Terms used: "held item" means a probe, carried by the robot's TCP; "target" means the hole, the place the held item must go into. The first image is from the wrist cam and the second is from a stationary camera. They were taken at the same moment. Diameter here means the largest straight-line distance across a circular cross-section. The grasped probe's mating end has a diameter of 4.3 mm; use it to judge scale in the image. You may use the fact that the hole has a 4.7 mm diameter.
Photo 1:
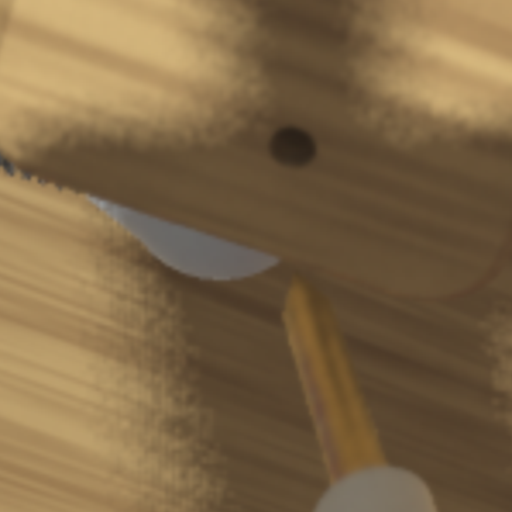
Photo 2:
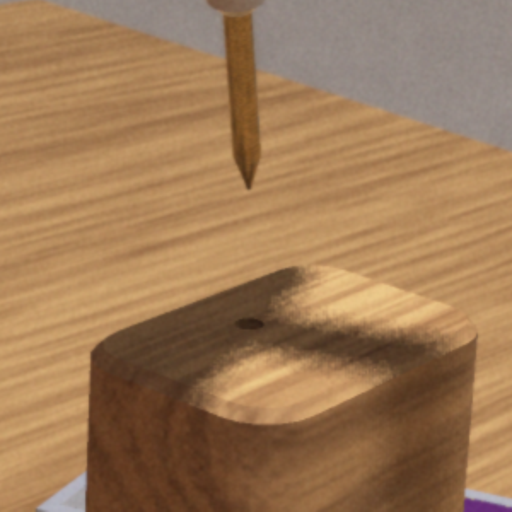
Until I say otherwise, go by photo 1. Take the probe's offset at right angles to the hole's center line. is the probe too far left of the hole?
no
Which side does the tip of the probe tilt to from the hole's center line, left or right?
left
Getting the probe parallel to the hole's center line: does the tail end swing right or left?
left
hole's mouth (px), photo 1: (292, 147)
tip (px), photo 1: (296, 275)
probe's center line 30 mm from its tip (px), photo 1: (361, 480)
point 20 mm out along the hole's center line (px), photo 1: (261, 253)
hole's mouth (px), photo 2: (248, 323)
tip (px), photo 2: (249, 188)
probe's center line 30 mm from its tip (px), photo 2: (238, 22)
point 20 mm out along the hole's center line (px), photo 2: (255, 204)
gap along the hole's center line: 2.4 cm
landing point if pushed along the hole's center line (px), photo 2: (241, 332)
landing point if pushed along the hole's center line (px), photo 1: (328, 146)
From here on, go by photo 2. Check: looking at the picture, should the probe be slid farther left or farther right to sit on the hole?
Farther right
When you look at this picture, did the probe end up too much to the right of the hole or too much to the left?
left
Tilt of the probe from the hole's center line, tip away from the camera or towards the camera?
away
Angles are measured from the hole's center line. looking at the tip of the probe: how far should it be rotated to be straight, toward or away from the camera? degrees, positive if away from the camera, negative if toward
-16°
